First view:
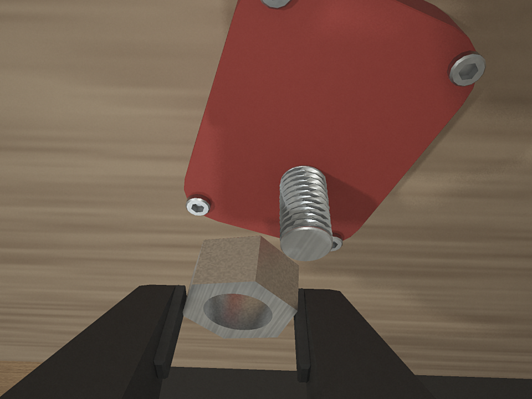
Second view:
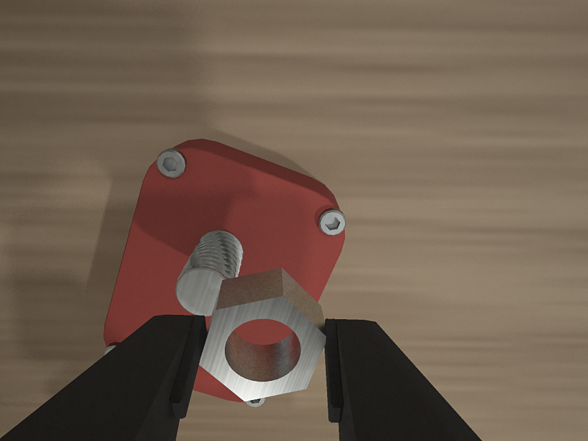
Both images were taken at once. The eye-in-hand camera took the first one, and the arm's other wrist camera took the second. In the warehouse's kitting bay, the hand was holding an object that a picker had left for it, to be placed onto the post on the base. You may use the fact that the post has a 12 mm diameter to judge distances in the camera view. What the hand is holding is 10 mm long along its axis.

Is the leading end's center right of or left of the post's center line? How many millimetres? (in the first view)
12.9 mm left

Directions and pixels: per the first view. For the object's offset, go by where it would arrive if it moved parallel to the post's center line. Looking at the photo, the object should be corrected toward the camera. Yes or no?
No

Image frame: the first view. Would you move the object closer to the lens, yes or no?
No

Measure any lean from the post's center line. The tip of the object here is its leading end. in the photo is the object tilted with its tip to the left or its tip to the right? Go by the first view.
right

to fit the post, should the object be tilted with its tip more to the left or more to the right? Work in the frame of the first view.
left
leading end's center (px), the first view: (244, 267)
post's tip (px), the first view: (306, 245)
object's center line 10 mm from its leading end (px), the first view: (237, 312)
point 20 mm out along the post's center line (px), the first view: (311, 332)
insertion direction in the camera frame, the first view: [0.03, -0.69, 0.72]
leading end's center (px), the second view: (263, 316)
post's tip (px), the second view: (203, 293)
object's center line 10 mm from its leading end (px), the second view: (263, 350)
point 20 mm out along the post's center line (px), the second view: (177, 356)
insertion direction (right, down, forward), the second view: [0.00, -0.35, 0.94]
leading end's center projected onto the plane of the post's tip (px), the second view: (266, 298)
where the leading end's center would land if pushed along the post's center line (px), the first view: (246, 241)
